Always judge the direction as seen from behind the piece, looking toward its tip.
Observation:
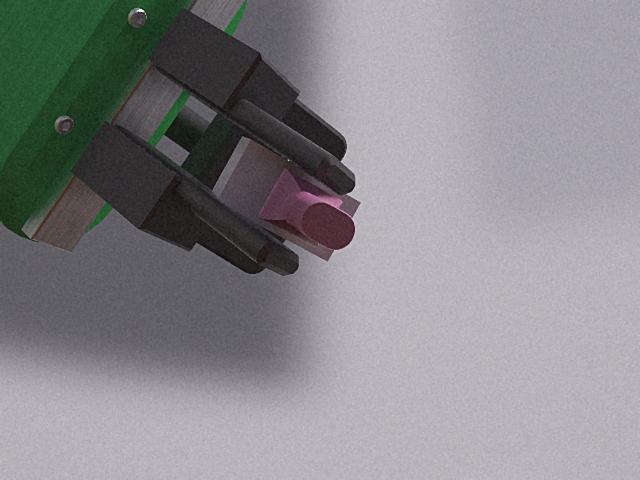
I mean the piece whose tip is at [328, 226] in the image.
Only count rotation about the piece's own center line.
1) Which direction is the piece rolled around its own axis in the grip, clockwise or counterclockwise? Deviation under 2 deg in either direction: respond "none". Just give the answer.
clockwise
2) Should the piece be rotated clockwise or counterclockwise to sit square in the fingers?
counterclockwise
